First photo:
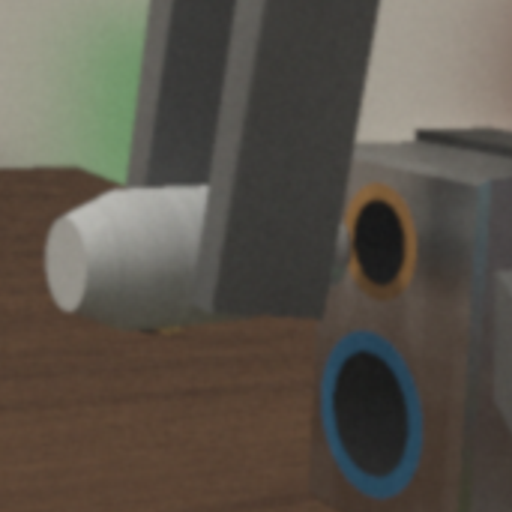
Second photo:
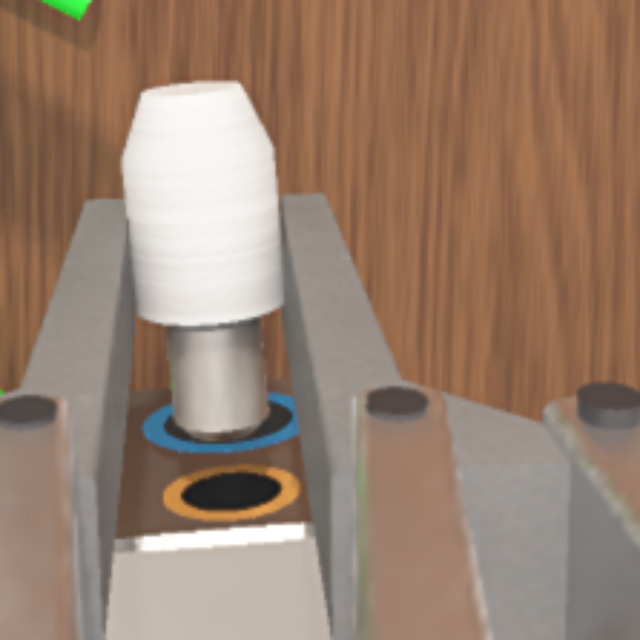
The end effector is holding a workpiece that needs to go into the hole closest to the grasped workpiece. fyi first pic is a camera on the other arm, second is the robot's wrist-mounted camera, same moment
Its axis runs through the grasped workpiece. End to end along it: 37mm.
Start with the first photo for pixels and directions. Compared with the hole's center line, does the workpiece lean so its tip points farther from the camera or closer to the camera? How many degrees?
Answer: 0°
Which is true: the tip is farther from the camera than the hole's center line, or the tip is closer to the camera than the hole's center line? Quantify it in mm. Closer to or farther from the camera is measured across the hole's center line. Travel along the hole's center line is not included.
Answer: 0.3 mm closer
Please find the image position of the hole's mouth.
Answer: [379, 242]
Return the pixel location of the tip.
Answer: [334, 246]
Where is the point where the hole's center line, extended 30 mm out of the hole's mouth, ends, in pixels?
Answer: [174, 256]
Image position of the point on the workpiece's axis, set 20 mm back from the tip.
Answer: [197, 255]
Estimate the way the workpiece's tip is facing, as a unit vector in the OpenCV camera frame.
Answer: [0.88, -0.02, 0.47]
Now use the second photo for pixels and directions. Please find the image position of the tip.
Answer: [223, 428]
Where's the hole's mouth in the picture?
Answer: [231, 491]
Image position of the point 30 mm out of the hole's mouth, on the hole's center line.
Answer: [206, 221]
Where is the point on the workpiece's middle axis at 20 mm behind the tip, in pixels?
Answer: [206, 248]
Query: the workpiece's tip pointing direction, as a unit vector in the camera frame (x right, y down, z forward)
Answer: [0.09, 0.99, 0.09]
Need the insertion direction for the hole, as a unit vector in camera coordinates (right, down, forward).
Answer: [0.10, 0.99, 0.09]
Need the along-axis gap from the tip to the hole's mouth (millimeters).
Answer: 7.1
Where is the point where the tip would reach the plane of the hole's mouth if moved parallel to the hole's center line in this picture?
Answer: [229, 491]
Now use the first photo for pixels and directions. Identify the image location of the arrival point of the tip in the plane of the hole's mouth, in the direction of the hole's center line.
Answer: [380, 242]
